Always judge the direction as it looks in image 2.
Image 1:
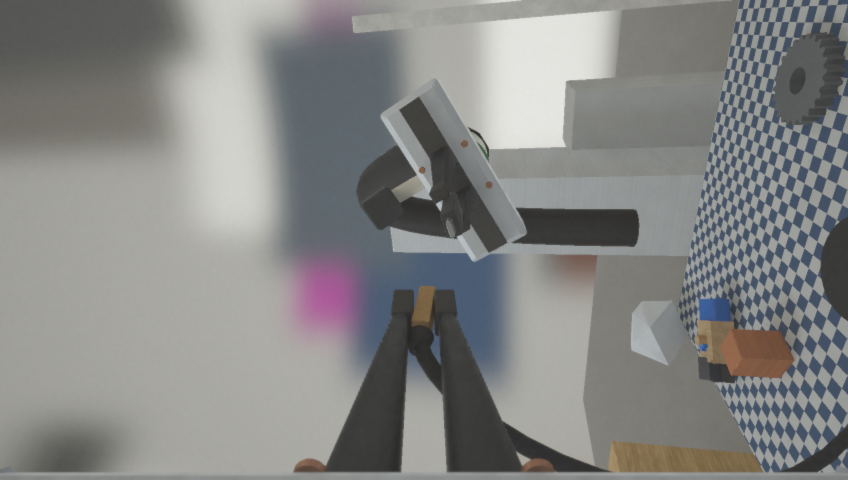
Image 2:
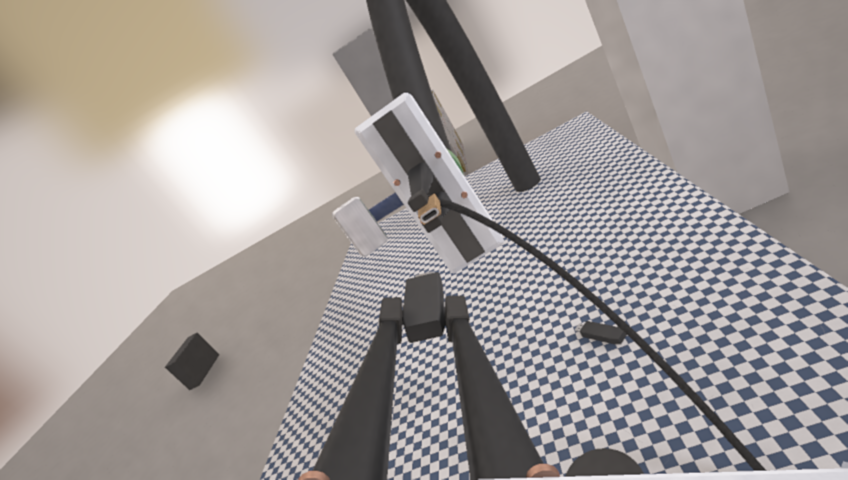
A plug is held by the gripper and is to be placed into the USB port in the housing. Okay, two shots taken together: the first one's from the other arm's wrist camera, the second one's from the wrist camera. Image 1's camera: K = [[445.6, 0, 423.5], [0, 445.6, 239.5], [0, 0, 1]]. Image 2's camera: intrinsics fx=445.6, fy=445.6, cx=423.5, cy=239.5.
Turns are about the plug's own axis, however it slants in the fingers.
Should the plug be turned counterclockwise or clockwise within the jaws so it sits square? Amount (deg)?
clockwise, 13 degrees
